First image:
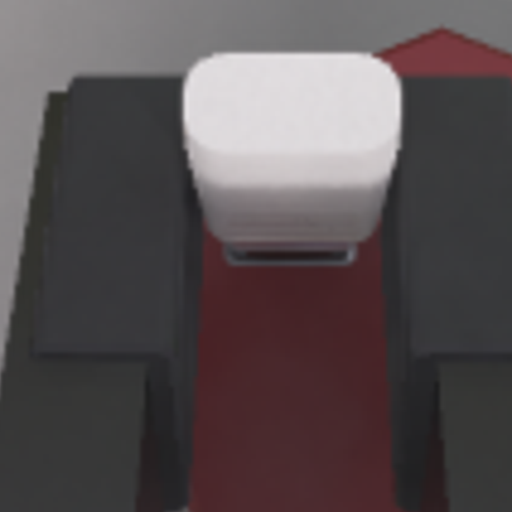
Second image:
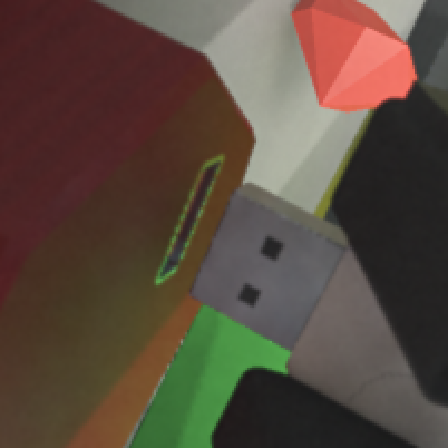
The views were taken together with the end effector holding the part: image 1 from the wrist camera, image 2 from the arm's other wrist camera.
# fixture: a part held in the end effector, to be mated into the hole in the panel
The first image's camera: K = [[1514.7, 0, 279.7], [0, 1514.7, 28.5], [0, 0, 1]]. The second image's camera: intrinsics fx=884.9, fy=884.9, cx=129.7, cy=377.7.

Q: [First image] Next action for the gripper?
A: It's lined up and straight, so push it straight in.
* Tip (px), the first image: x=292, y=230
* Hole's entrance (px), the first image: x=289, y=236
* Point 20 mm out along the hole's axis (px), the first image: x=289, y=193
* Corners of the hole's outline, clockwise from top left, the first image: x=230, y=213, x=348, y=213, x=348, y=260, x=229, y=260
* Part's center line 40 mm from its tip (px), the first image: x=292, y=124
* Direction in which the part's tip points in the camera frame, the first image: [0.01, 0.33, 0.94]
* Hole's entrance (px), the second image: x=189, y=220
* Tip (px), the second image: x=217, y=238
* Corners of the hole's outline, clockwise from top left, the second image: x=203, y=168, x=221, y=158, x=176, y=267, x=157, y=280
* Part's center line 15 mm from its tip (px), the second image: x=352, y=311
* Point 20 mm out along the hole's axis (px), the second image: x=368, y=317
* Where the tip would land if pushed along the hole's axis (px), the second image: x=188, y=223
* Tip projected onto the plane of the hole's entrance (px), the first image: x=292, y=236
